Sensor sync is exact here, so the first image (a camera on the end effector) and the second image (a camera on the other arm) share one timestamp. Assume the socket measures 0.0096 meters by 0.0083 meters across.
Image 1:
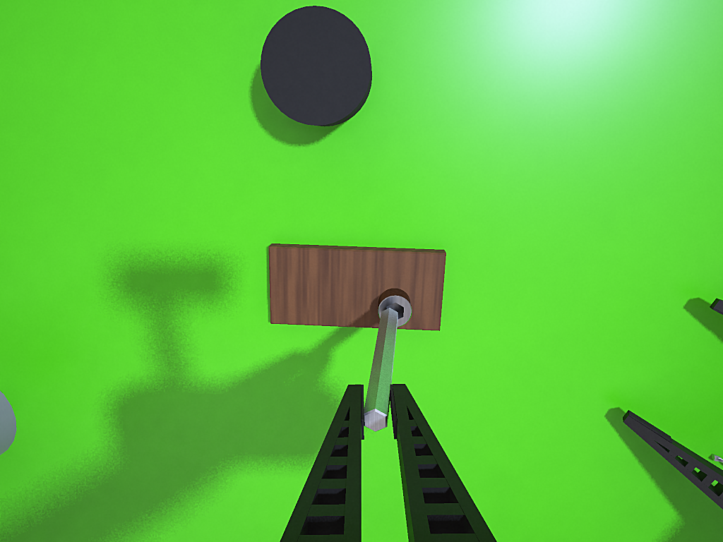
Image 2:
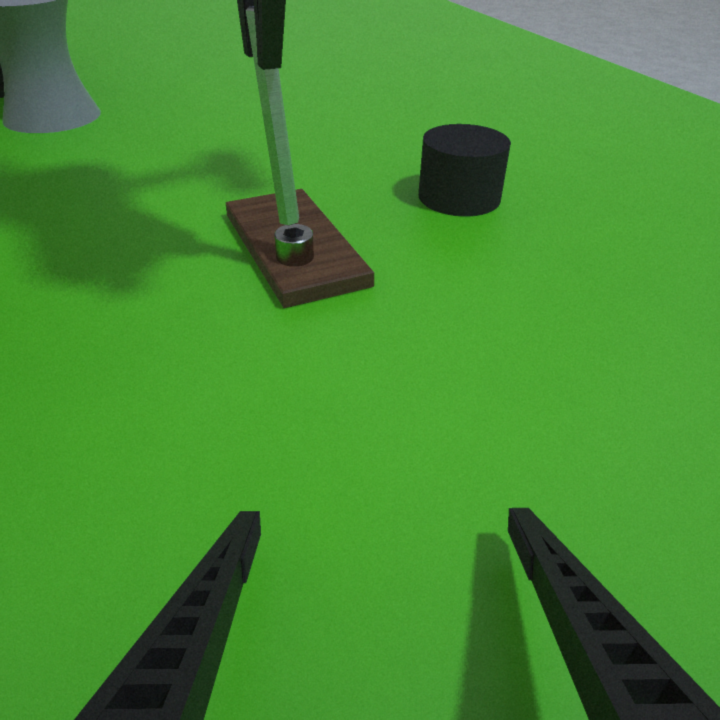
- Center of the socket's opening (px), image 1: (395, 311)
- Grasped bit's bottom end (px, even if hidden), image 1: (389, 315)
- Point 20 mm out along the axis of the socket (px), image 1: (396, 328)
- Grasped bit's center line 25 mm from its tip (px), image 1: (386, 340)
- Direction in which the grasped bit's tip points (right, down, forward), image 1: [0.12, -0.33, 0.94]
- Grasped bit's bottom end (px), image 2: (289, 221)
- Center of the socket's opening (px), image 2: (293, 232)
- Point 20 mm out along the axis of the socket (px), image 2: (291, 188)
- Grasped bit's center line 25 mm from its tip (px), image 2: (281, 163)
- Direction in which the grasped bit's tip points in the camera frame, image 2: [0.07, 0.79, 0.61]
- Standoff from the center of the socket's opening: 4.0 mm
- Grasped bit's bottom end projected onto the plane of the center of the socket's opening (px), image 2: (290, 230)
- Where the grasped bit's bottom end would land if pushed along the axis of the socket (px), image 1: (389, 312)
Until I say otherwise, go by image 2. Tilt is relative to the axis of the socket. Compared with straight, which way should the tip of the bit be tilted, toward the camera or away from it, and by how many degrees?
Away from the camera, 3°
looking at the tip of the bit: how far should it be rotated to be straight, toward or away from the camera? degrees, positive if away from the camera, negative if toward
+3°
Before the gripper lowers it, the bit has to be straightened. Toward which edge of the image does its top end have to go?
Right
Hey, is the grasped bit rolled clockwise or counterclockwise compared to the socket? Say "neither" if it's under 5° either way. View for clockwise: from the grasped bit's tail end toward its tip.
neither
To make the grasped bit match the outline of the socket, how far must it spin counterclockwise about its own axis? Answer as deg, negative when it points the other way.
-3
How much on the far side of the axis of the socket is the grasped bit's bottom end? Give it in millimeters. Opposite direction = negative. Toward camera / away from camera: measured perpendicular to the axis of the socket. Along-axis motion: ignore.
2.3
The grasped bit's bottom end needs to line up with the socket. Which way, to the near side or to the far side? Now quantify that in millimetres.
2.3 mm to the near side
